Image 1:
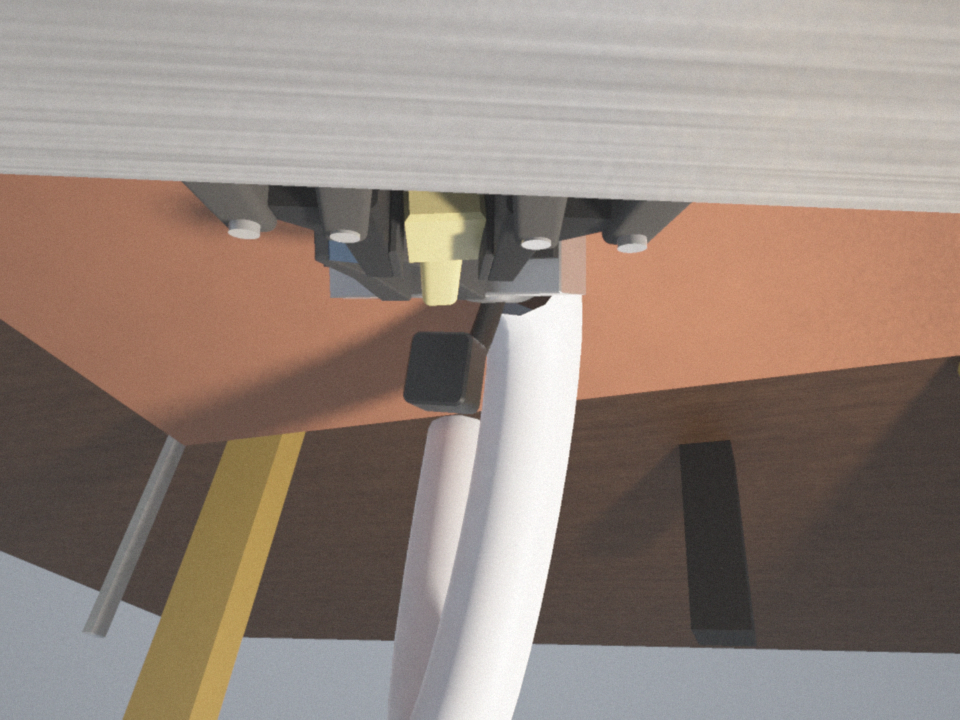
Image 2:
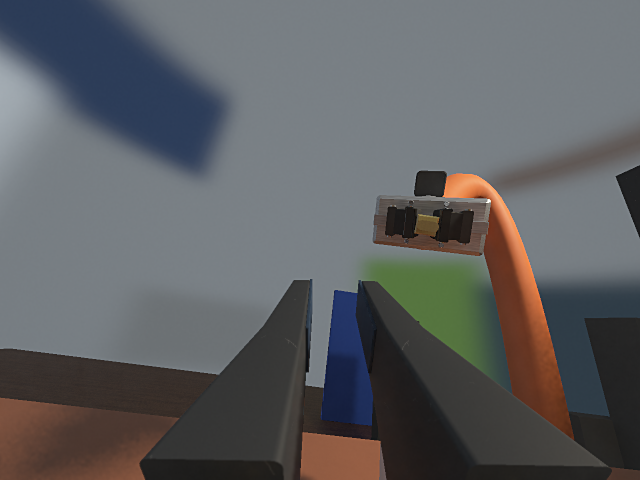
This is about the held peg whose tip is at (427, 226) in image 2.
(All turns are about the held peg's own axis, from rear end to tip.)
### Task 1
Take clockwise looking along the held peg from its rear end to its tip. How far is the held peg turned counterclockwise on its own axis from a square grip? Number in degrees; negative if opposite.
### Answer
5
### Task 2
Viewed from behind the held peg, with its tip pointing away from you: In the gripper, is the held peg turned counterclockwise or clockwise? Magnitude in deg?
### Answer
Counterclockwise, 5 deg
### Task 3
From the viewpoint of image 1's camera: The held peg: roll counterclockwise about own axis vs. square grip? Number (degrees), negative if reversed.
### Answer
5
